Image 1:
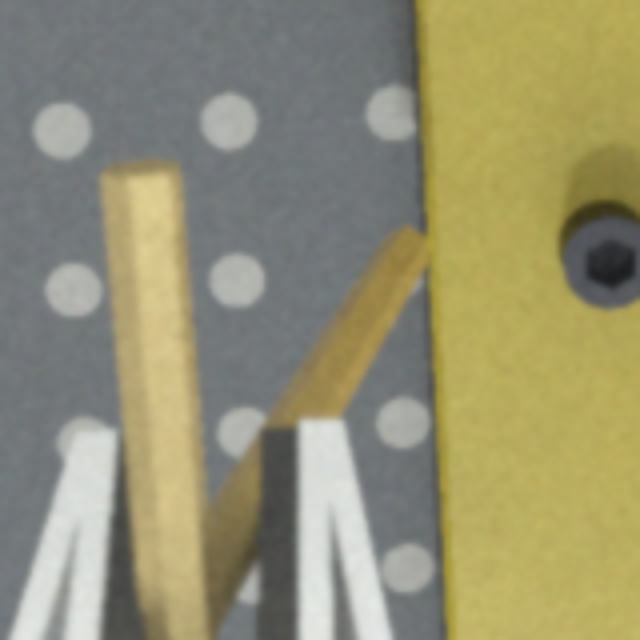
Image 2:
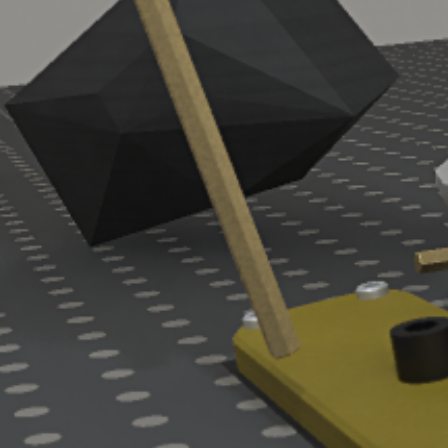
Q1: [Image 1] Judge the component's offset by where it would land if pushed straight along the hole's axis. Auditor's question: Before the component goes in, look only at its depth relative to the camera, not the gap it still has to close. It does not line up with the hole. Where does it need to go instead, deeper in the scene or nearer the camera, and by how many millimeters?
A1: Deeper in the scene, 5 mm
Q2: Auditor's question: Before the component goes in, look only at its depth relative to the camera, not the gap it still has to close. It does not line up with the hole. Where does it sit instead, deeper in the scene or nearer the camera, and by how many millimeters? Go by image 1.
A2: Nearer the camera, 5 mm
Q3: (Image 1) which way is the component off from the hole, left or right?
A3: left
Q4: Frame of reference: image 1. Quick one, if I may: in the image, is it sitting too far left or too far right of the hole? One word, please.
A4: left
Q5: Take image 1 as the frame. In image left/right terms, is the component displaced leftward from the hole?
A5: Yes
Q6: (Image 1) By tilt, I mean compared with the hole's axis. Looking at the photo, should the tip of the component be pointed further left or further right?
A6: It should be pointed further left.
